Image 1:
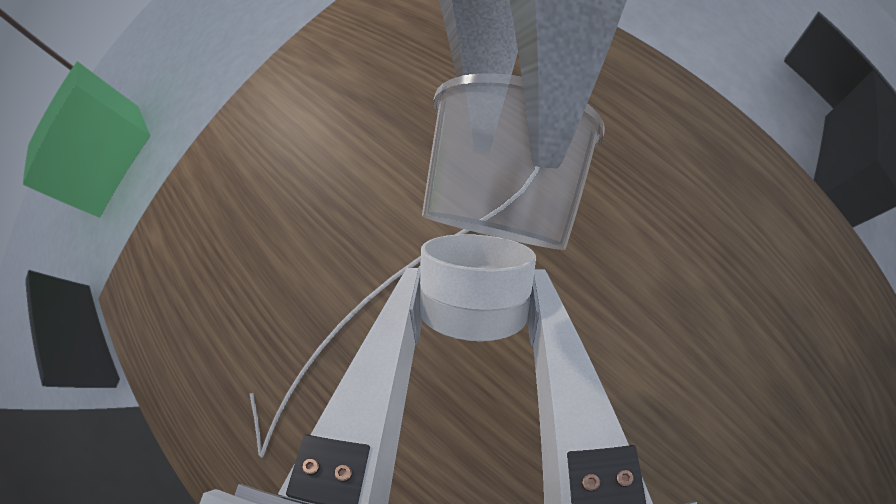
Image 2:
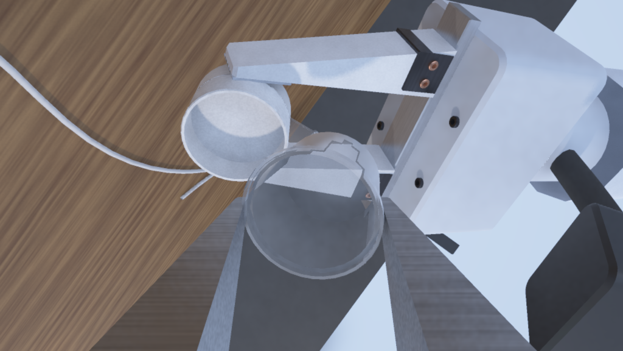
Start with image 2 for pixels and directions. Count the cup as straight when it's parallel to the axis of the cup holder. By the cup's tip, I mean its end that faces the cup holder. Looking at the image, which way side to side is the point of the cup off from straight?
Right
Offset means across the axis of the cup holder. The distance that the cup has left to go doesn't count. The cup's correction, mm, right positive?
-34.4 mm
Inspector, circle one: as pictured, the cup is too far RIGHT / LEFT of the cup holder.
Right
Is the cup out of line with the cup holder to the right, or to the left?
right
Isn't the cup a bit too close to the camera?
No
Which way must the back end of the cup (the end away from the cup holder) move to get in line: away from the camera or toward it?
Away from the camera
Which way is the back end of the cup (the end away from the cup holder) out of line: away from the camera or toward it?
Toward it
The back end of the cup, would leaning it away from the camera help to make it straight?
Yes
